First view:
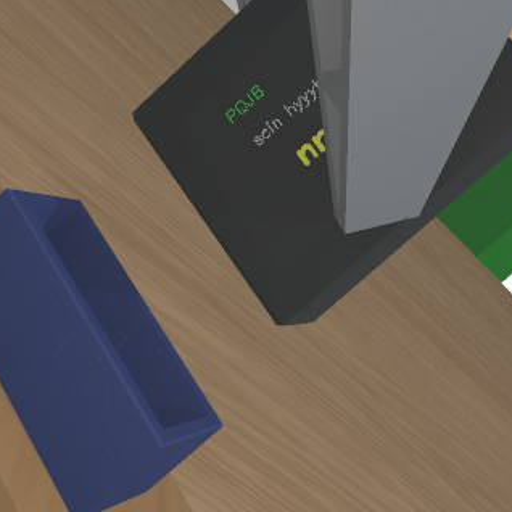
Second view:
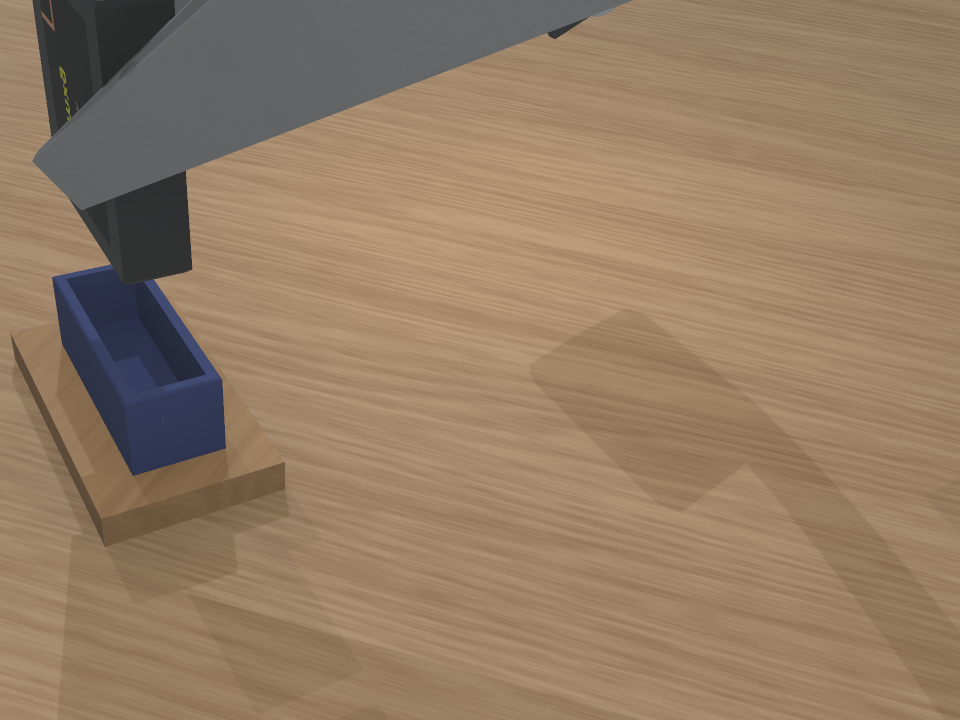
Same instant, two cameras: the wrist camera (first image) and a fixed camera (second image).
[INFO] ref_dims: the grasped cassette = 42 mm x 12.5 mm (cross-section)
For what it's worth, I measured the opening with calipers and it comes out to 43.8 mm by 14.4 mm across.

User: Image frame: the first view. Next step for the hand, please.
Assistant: It's lined up and straight, so slide it straight in.
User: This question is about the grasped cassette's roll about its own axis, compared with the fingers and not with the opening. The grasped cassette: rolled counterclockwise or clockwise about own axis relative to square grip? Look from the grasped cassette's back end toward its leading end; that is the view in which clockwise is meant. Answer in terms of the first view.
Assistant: counterclockwise
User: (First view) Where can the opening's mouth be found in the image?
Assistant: (116, 306)
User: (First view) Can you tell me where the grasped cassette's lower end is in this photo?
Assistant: (217, 219)
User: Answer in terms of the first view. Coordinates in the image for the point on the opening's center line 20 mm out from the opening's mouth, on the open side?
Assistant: (205, 225)
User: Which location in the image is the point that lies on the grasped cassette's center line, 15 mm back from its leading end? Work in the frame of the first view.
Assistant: (287, 157)
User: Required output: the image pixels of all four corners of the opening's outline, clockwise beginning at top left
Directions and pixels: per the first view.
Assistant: (24, 199), (78, 207), (210, 414), (163, 429)
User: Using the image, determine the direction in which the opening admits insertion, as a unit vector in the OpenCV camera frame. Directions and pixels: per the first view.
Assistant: [-0.74, 0.66, 0.12]
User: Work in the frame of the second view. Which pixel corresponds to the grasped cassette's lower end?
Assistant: (122, 227)
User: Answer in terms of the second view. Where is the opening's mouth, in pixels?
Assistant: (132, 324)
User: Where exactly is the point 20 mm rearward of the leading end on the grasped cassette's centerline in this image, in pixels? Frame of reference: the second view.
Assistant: (111, 131)
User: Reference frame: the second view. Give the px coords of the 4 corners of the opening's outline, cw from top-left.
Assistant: (65, 278), (132, 264), (206, 374), (132, 393)
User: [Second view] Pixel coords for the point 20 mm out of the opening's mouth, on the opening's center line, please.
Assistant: (123, 238)
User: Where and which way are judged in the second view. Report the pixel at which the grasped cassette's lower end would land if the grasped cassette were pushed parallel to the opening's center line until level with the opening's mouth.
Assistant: (132, 322)
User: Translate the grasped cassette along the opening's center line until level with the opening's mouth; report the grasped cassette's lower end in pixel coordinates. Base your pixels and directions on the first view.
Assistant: (118, 309)
